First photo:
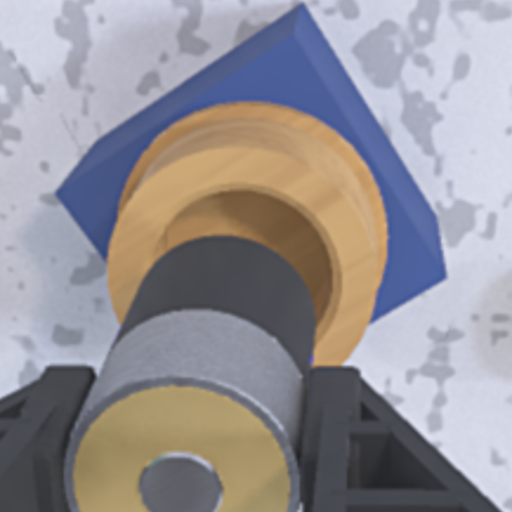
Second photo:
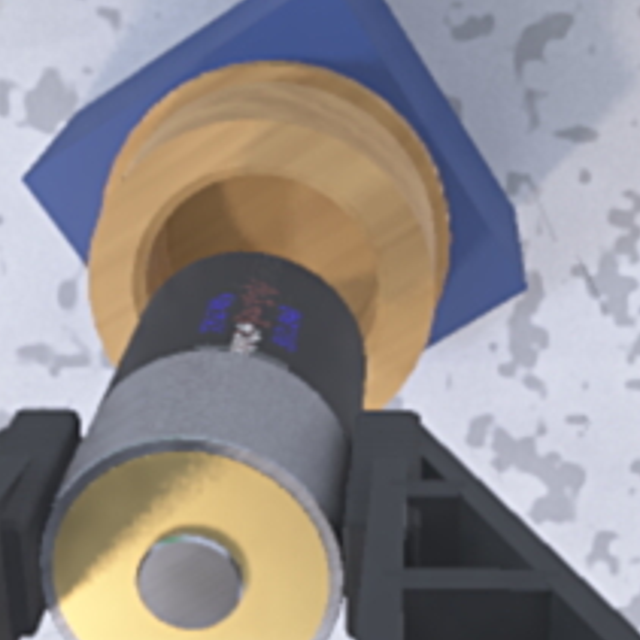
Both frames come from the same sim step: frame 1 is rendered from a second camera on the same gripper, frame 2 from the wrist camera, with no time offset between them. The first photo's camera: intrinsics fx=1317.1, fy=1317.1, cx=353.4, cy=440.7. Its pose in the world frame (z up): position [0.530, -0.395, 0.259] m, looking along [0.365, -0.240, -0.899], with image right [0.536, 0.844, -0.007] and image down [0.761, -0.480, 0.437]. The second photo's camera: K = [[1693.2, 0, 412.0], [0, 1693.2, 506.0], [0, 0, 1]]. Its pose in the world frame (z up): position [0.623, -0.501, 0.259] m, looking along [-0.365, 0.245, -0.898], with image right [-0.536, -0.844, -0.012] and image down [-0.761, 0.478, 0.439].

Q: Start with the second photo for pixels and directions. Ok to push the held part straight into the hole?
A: No. Move the held part 1 mm left. Then slide it straight in.
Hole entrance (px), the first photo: (241, 281)
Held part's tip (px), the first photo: (224, 322)
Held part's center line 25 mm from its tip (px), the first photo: (206, 393)
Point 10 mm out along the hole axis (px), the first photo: (236, 303)
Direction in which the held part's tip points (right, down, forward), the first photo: [0.01, -0.44, 0.90]
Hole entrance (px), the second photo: (261, 292)
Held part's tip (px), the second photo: (250, 362)
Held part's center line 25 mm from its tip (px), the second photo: (224, 455)
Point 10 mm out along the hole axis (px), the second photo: (253, 320)
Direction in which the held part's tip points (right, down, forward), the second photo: [0.01, -0.44, 0.90]
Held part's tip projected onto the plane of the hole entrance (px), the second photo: (266, 301)
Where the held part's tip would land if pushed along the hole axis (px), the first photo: (237, 275)
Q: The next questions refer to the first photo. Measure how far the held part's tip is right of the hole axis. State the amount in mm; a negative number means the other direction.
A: -1
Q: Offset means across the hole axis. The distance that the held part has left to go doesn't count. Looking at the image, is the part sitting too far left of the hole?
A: Yes
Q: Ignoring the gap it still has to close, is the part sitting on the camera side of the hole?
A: Yes
